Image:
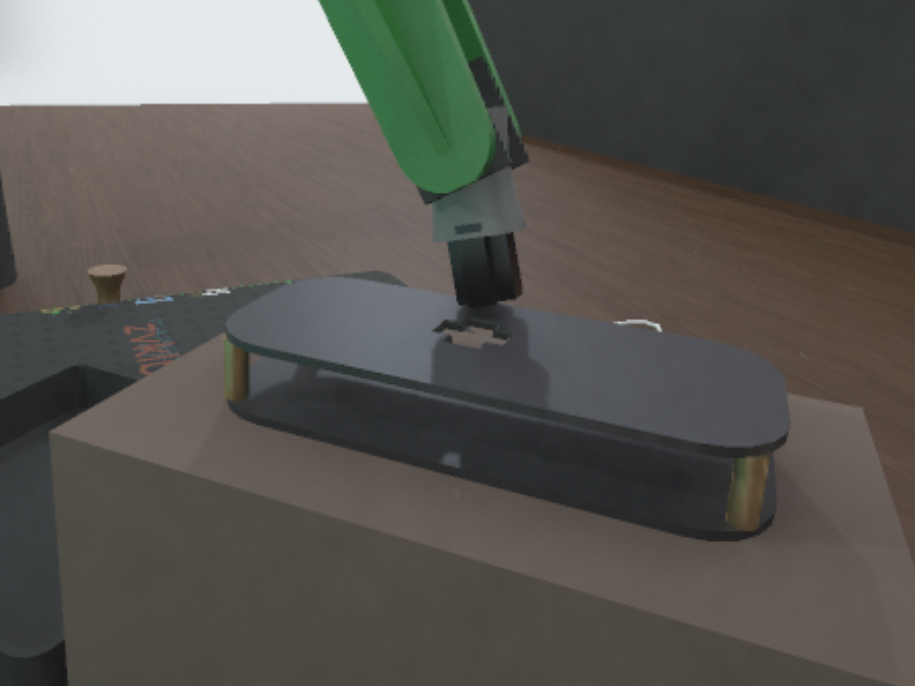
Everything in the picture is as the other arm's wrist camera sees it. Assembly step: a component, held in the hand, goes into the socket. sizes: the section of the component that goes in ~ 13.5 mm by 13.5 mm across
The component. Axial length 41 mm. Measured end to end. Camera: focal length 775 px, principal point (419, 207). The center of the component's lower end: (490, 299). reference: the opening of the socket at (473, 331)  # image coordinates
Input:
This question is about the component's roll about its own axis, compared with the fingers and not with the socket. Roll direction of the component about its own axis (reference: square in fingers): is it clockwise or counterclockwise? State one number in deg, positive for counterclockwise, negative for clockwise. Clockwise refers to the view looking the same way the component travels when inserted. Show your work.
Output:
Across its tip, its midline runs from (463, 302) to (518, 297)
Square in the fingers, that would run from (463, 302) to (518, 297)
So it's rolled about 0°
So: 0

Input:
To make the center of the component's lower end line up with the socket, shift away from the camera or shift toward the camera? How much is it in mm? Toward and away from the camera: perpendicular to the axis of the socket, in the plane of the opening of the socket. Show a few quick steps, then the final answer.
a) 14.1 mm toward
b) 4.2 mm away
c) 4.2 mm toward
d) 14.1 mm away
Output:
Tip at (490, 299), socket at (473, 331)
Gap along the axis ≈ 2.1 mm
Pushed straight in, it lands at (490, 308)
Its miss has a component of 24.2 px away from the camera
Scale that way ≈ 1.72 px/mm
Offset = 24.2 / 1.72 = 14.1 mm
So: a

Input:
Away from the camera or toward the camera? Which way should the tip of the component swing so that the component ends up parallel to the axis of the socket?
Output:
Away
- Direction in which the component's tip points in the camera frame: [0.17, 0.99, 0.04]
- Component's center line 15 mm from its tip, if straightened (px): (495, 234)
